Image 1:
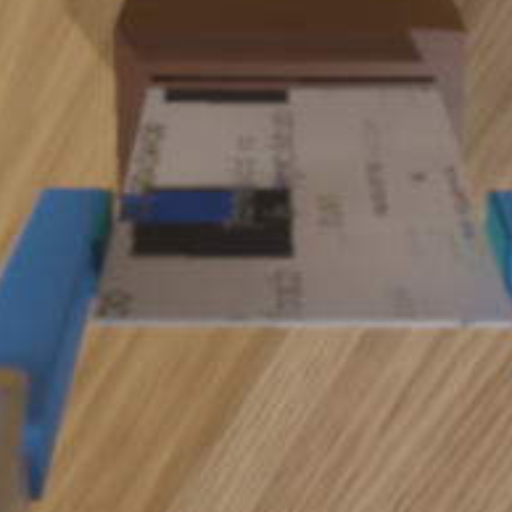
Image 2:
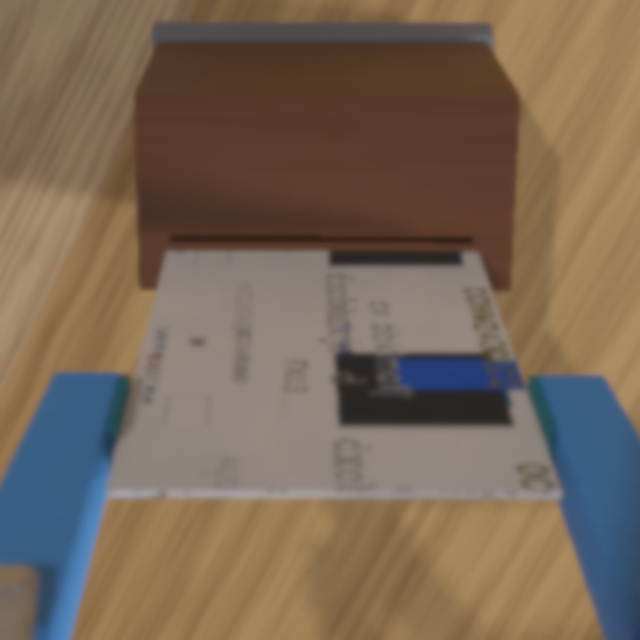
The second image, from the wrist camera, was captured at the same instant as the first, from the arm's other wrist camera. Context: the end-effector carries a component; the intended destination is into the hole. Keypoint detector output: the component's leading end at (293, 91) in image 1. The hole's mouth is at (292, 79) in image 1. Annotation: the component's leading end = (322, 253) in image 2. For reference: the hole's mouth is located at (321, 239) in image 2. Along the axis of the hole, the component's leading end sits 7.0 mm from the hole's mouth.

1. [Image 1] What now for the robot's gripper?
It's lined up and straight, so push it straight in.
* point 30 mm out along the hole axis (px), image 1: (295, 138)
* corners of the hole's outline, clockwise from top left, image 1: (156, 75), (429, 77), (429, 83), (156, 81)
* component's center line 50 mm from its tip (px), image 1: (298, 204)
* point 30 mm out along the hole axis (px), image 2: (324, 300)
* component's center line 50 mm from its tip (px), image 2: (327, 370)
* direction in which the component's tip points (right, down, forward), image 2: [0.01, -0.30, 0.95]
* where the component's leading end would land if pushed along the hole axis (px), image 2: (321, 240)
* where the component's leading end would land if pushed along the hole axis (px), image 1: (293, 78)
